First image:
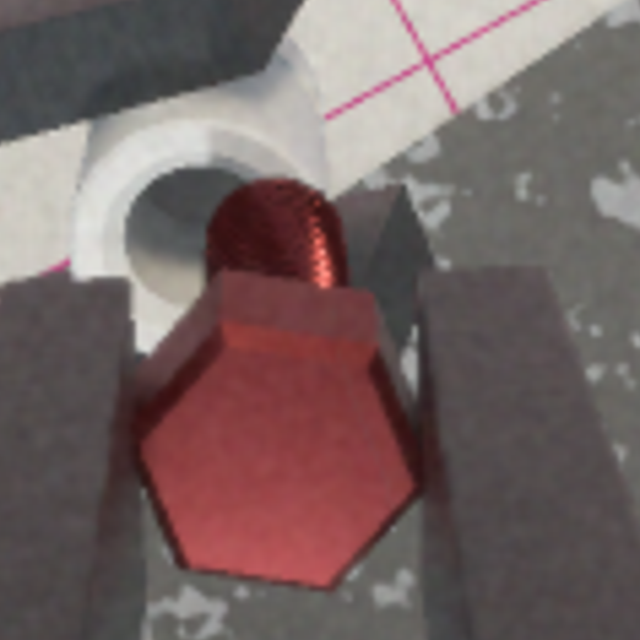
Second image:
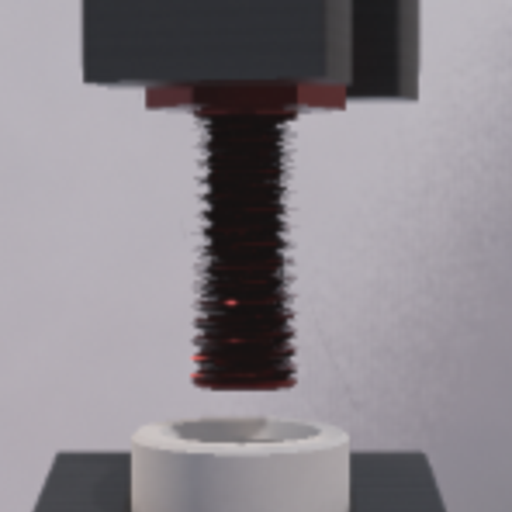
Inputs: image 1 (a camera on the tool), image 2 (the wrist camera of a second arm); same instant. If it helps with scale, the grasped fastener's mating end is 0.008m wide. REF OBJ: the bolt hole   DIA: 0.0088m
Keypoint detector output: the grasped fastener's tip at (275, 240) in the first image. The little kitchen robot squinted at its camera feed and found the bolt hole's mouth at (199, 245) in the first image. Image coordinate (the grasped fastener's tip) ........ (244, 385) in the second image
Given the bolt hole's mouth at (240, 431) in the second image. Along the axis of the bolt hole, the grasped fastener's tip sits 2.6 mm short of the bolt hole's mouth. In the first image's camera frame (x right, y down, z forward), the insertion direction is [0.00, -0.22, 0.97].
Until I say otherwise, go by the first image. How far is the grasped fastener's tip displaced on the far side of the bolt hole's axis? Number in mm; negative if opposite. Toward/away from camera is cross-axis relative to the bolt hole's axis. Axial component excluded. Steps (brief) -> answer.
The first image: tip at (275, 240), bolt hole at (199, 245)
The second image: tip at (244, 385), bolt hole at (240, 431)
Let g be the gap along the axis, d the offset away from the first image's camera, and s the offset to the right in the first image
s ≈ 4.3 mm
In the first image it looks -0.6 mm out along the axis: 0.38 g + 0.92 d - 0.04 s = -0.6
In the second image it looks 3.2 mm out along the axis: 0.99 g - 0.06 d + 0.14 s = 3.2
Solving: g = 2.5 mm, d = -1.5 mm
Final answer: -1.5
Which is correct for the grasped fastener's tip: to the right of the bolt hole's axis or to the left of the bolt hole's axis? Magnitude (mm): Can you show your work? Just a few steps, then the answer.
Tip at (275, 240), bolt hole at (199, 245)
Gap along the axis ≈ 2.6 mm
Pushed straight in, it lands at (275, 222)
Its miss has a component of 75.1 px right
Scale that way ≈ 17.67 px/mm
Offset = 75.1 / 17.67 = 4.3 mm
Final answer: 4.3 mm right
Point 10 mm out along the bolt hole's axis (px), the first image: (194, 319)
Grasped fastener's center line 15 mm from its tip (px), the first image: (276, 357)
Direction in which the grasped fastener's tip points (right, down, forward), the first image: [0.00, -0.22, 0.97]
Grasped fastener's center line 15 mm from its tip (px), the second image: (245, 176)
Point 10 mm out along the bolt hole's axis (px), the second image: (241, 286)
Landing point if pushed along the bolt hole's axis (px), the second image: (244, 421)
